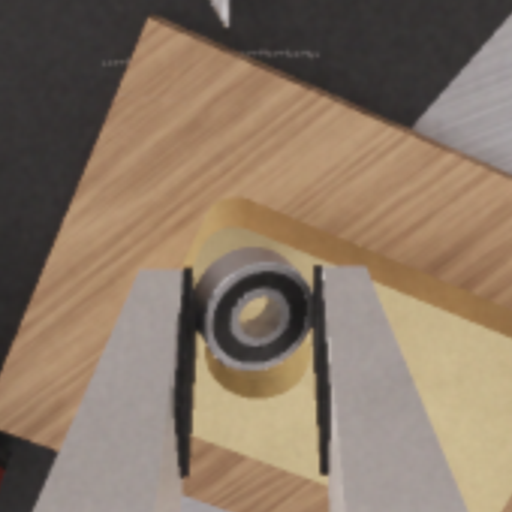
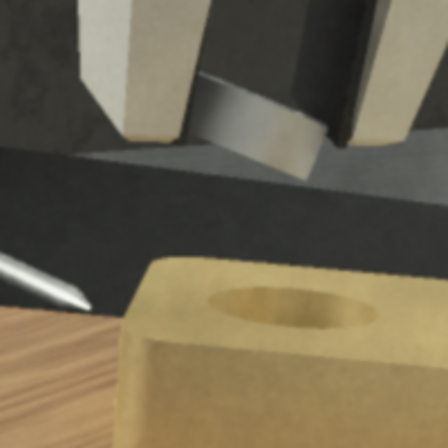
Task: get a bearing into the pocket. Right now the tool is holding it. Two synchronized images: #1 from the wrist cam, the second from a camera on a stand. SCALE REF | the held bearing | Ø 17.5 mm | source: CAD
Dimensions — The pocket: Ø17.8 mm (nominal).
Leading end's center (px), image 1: [246, 300]
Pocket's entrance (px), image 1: [257, 354]
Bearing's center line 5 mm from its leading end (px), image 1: [257, 314]
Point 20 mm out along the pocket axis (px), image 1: [257, 419]
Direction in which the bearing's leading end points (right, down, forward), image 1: [-0.37, -0.36, 0.86]
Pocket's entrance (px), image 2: [293, 307]
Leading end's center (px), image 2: [231, 150]
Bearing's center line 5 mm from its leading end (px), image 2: [249, 107]
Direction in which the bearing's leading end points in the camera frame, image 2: [-0.38, 0.92, 0.03]
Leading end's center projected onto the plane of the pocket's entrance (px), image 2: [222, 270]
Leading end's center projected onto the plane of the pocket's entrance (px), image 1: [247, 263]
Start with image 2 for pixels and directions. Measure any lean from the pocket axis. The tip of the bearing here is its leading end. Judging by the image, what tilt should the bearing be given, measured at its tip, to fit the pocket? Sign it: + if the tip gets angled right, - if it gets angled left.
17.6°
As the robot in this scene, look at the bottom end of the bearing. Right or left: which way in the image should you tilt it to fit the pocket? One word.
right
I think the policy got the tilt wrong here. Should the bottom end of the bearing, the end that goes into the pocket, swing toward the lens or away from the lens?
away
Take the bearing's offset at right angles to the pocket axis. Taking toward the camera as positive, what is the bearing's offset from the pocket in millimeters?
-15 mm
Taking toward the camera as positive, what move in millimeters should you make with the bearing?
15 mm
